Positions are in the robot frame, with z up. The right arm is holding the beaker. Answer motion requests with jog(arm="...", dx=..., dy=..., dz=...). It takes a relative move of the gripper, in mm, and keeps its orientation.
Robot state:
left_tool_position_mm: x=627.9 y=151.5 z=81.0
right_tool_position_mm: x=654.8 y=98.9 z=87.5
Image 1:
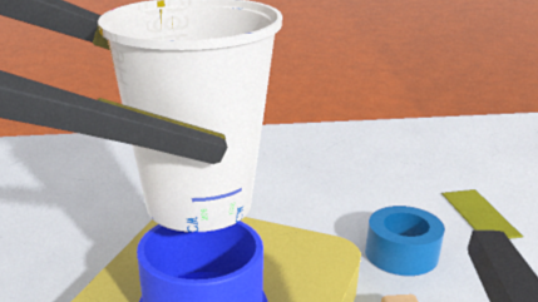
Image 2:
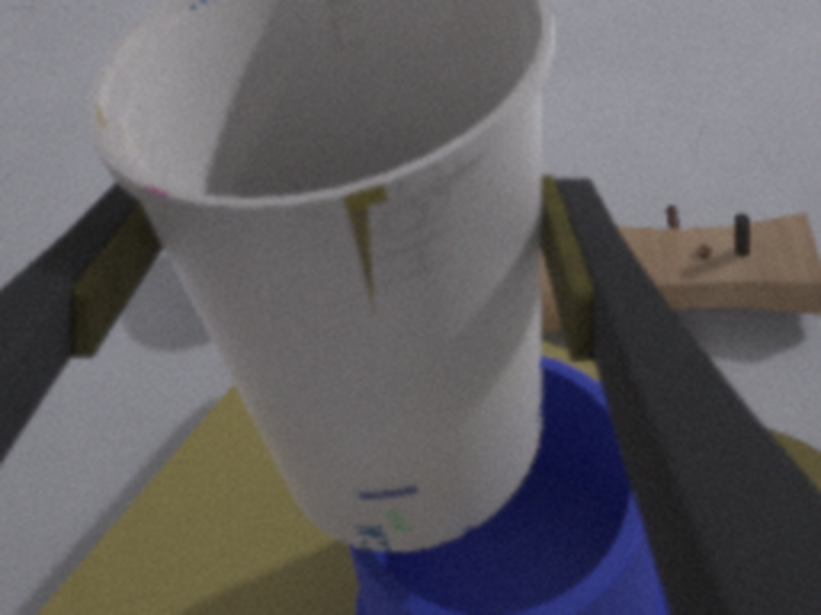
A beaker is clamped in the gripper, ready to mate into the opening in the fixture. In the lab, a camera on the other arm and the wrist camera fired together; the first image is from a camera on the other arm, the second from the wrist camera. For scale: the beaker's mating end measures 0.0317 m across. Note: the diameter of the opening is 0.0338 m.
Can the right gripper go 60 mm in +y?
jog(arm="right", dx=0.0, dy=60.0, dz=0.0)
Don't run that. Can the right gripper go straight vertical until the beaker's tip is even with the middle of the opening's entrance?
jog(arm="right", dx=0.0, dy=0.0, dz=-9.1)
